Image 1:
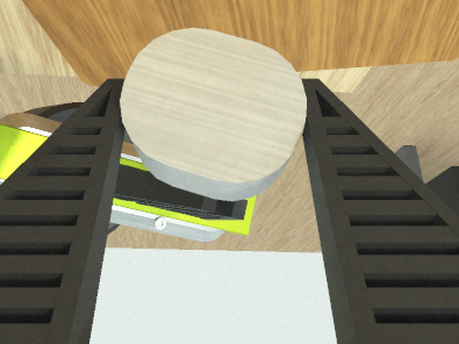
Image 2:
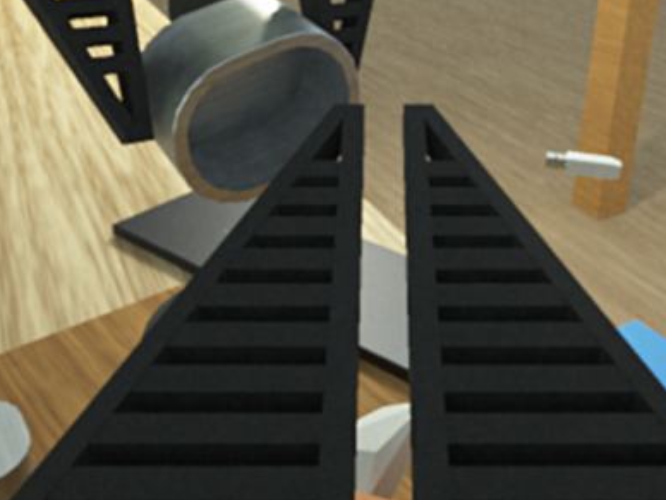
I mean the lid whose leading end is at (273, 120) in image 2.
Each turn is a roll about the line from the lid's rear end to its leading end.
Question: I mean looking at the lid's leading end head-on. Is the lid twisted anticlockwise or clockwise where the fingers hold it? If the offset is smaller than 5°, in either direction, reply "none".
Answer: anticlockwise
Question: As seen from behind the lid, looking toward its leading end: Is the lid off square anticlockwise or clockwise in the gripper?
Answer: clockwise
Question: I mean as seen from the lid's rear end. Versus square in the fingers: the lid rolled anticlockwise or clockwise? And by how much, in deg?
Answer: clockwise, 16.6°
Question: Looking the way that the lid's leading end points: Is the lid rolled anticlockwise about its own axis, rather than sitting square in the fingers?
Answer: no
